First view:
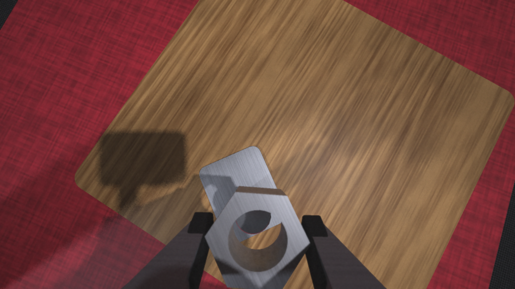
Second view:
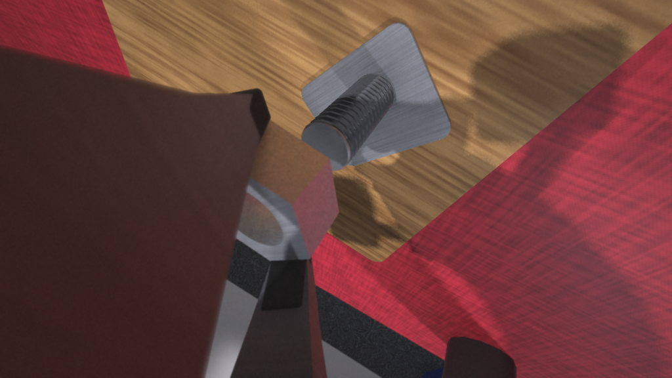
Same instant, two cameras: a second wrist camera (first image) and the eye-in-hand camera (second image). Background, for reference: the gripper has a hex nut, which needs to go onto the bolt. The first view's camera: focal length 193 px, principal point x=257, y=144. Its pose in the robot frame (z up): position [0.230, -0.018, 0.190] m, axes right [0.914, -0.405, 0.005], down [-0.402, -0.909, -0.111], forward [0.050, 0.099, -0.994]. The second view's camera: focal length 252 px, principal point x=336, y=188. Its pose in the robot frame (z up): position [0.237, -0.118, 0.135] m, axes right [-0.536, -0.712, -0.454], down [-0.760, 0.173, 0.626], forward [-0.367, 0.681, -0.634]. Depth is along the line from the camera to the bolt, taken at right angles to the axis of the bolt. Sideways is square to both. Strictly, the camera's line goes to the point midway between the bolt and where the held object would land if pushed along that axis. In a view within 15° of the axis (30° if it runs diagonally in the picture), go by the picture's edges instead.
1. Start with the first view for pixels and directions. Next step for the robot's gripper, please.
Move the hex nut 2.8 mm left and 1.5 mm toward the bottom of the picture. Then slide it straight on.
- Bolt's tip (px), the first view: x=252, y=215
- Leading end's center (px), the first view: x=257, y=224
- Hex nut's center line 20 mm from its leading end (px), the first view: x=257, y=240
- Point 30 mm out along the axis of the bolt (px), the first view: x=251, y=231
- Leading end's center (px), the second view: x=286, y=176
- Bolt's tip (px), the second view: x=324, y=149
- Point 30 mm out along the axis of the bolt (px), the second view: x=280, y=195
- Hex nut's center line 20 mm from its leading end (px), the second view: x=248, y=216
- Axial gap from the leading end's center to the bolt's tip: 23.3 mm
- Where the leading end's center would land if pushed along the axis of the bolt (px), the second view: x=319, y=142
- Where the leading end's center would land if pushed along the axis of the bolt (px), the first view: x=257, y=213
